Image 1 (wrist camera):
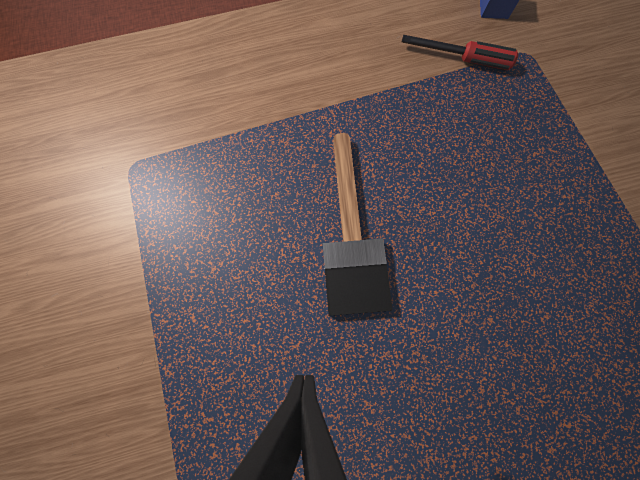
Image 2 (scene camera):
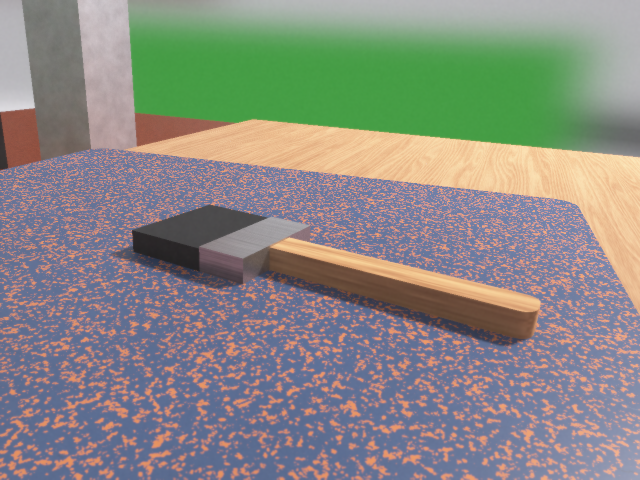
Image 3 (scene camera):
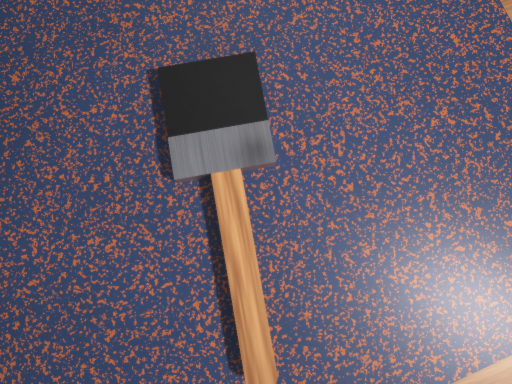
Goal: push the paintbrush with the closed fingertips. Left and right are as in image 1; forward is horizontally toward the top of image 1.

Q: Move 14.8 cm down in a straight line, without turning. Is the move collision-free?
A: Yes
